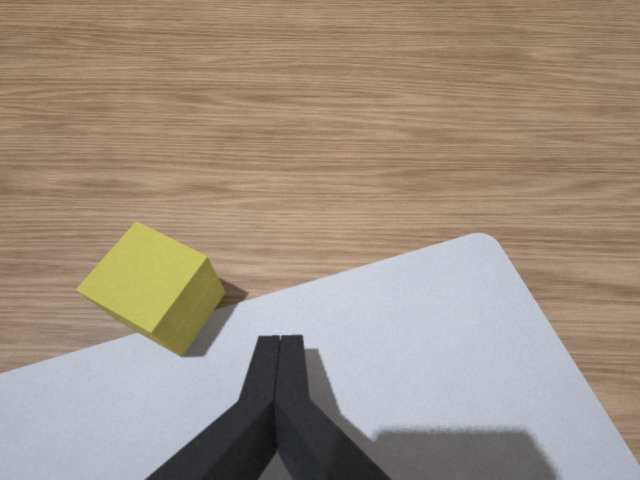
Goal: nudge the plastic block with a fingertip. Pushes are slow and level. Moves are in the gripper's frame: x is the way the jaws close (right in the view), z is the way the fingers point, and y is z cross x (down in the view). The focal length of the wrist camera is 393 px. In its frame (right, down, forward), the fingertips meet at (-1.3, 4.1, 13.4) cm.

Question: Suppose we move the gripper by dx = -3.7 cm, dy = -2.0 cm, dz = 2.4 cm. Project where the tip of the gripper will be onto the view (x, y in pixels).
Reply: (185, 277)

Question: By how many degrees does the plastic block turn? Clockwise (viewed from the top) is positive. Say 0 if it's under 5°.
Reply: -22

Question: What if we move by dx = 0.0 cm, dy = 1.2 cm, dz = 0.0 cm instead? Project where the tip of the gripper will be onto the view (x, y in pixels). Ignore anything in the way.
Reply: (284, 387)

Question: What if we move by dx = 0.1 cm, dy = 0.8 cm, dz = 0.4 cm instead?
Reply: (284, 369)

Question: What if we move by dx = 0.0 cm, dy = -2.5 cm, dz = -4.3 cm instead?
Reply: (265, 385)

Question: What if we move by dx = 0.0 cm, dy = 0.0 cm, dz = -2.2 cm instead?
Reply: (277, 406)

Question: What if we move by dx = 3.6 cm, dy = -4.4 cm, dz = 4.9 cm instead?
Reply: (370, 198)
